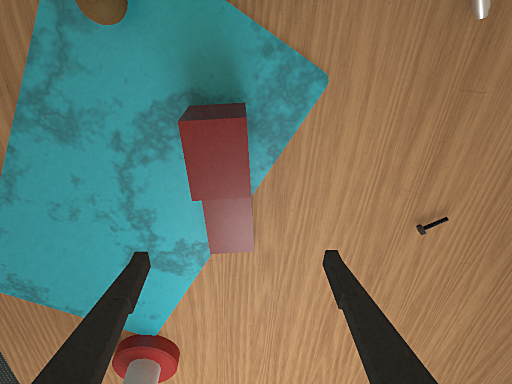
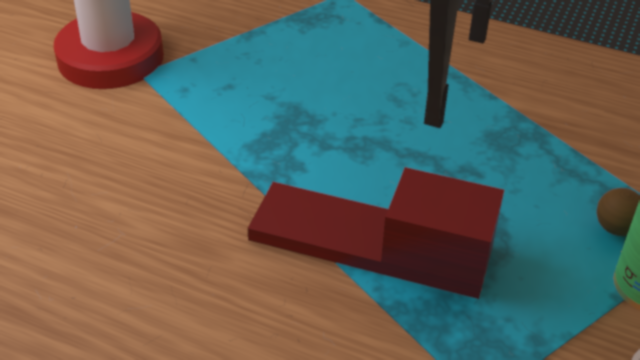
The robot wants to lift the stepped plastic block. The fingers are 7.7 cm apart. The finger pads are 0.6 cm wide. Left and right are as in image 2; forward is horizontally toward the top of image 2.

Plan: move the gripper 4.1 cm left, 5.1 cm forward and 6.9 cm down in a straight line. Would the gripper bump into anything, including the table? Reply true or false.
false
